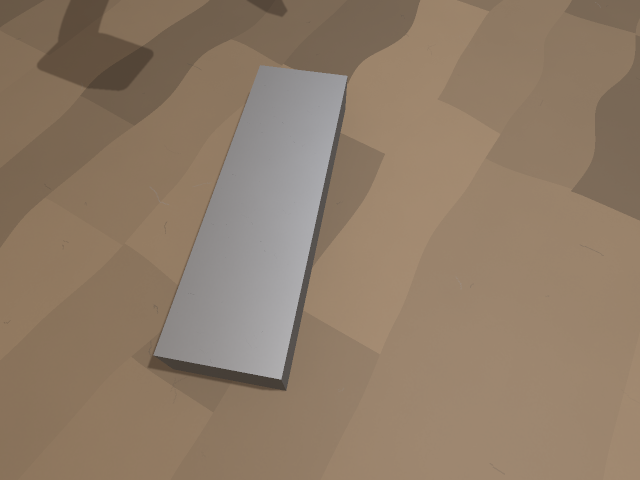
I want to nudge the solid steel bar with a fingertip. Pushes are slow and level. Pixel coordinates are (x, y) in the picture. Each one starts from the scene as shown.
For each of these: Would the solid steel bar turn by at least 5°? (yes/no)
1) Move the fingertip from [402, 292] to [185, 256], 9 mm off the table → yes
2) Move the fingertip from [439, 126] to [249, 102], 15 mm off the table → yes
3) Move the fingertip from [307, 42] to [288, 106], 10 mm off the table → no
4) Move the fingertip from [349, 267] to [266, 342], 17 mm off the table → yes
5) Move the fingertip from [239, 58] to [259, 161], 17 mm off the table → yes
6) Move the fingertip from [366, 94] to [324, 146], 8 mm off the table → yes
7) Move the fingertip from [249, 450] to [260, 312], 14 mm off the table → no
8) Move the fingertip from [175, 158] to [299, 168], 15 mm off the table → yes
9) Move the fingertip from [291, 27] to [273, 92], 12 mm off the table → no
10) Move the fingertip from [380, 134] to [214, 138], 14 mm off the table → yes
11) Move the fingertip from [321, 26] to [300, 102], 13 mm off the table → no
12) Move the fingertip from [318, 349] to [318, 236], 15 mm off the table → no
